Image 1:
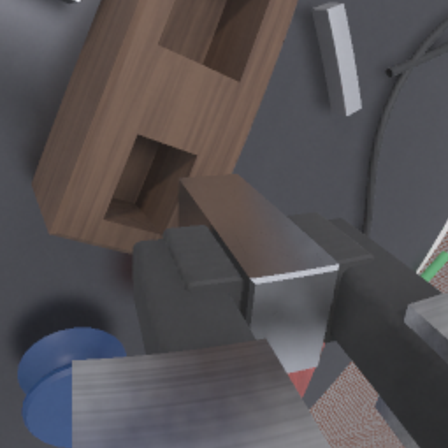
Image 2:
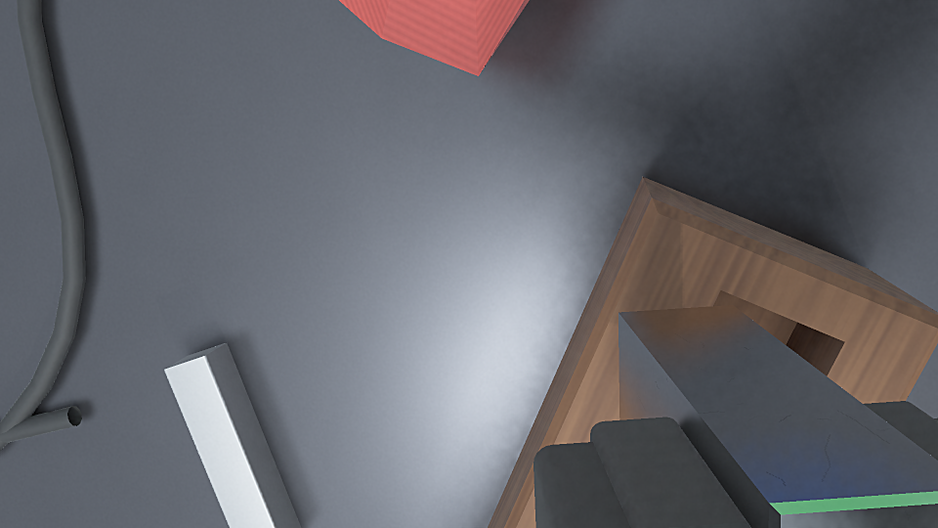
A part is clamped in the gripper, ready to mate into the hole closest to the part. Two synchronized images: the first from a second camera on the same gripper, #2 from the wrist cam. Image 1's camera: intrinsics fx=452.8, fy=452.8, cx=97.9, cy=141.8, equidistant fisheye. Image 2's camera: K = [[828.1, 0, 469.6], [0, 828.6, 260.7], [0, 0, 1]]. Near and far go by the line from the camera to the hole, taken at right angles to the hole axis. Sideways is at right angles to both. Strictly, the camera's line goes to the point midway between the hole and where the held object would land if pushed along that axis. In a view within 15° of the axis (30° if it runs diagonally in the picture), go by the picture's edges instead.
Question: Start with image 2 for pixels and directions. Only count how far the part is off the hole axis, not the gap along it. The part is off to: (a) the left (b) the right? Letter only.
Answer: a
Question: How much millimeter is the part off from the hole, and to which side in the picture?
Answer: 9 mm to the left
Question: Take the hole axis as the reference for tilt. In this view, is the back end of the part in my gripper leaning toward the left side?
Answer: No
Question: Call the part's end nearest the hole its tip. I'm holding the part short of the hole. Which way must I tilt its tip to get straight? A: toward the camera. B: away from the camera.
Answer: B
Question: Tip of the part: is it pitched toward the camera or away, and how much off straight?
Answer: Toward, 7°
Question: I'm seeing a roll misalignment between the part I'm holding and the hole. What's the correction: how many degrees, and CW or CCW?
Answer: 24° CW
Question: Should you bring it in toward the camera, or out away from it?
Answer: Out away from it
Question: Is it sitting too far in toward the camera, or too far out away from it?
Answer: Too far in toward the camera
